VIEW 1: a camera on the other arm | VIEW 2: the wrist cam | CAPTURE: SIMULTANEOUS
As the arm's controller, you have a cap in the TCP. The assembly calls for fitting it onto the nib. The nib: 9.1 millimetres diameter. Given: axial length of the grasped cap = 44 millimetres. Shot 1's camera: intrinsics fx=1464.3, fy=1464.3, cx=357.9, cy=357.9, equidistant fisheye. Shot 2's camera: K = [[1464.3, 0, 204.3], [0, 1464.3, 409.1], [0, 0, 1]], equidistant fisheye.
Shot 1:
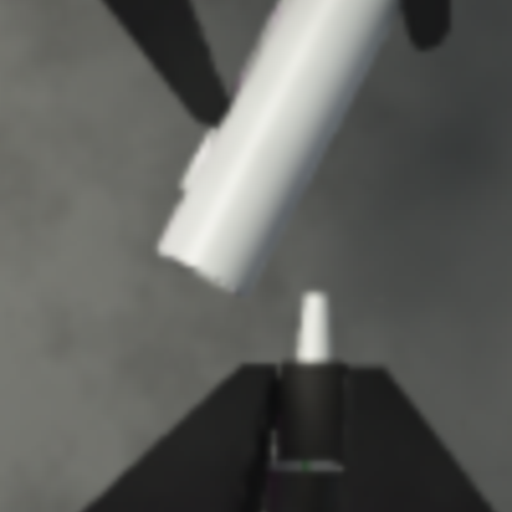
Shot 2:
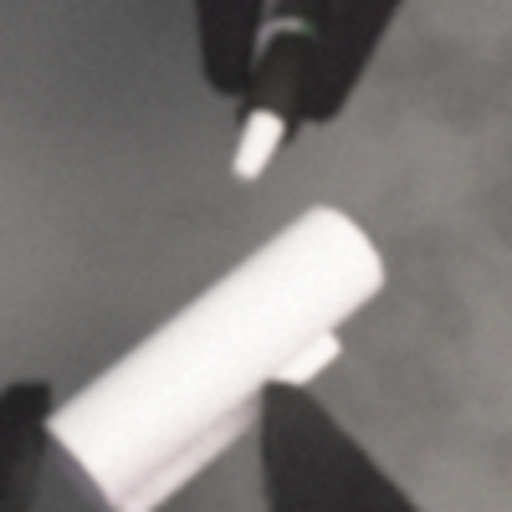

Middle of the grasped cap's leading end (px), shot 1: [201, 275]
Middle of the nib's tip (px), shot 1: [316, 296]
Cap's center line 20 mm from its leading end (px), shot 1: [275, 135]
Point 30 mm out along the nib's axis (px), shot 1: [323, 59]
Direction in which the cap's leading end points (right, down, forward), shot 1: [-0.46, 0.89, -0.04]
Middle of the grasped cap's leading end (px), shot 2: [344, 248]
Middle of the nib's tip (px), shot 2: [242, 175]
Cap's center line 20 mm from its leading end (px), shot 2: [226, 345]
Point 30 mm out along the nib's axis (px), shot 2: [148, 381]
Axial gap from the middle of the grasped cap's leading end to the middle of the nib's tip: 3 mm
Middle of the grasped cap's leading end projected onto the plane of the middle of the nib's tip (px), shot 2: [352, 230]
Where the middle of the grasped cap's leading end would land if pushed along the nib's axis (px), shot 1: [201, 297]
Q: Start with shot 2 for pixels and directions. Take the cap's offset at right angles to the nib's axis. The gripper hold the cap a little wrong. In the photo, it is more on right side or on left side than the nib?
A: Right side
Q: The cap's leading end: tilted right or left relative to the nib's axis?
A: Right
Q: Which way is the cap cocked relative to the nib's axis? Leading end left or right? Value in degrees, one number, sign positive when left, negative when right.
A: -26
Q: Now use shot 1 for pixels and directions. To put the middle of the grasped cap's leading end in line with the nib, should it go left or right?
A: Right
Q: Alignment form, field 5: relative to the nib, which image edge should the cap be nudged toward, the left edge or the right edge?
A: Right edge
